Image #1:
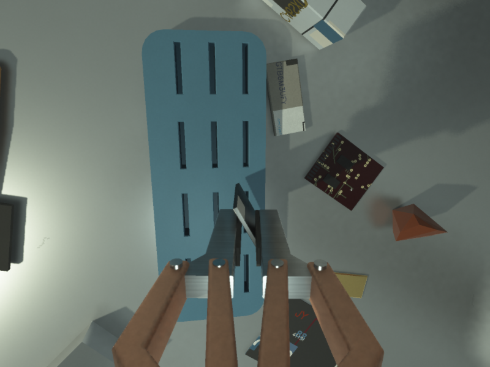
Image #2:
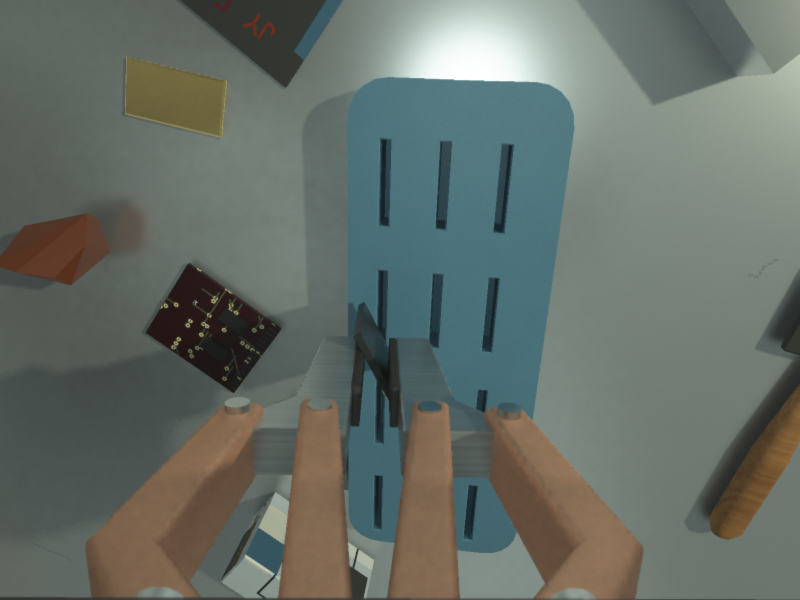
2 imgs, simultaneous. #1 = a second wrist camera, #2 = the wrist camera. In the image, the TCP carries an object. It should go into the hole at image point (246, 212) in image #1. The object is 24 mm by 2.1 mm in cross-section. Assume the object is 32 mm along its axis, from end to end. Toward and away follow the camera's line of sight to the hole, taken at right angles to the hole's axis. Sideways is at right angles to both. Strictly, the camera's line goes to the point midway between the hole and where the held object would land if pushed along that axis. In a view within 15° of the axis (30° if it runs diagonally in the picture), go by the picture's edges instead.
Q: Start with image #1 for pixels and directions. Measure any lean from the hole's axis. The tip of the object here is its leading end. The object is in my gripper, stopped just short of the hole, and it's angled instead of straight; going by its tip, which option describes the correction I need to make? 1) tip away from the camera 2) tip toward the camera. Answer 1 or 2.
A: 1

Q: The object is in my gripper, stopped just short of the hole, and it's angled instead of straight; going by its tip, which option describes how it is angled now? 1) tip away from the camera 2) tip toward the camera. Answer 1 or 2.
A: 2

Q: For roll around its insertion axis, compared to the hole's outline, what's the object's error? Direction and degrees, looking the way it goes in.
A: Counterclockwise 28°

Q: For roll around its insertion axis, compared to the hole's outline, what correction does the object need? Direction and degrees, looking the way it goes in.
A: Clockwise 28°

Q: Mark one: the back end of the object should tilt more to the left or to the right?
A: right

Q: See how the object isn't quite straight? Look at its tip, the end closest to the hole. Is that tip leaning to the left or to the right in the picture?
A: Right

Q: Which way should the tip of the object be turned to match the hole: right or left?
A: Left

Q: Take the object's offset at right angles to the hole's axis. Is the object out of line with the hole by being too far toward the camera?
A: Yes

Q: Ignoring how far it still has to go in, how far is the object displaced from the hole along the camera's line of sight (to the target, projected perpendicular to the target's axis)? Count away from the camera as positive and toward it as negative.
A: -7.1 mm

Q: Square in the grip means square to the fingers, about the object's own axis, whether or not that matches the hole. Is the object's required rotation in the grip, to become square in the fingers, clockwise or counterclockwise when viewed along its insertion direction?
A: Clockwise

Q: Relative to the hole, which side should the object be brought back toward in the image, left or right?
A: Left

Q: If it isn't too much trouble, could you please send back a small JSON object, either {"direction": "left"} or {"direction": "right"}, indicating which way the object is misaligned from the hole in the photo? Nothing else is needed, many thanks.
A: {"direction": "right"}
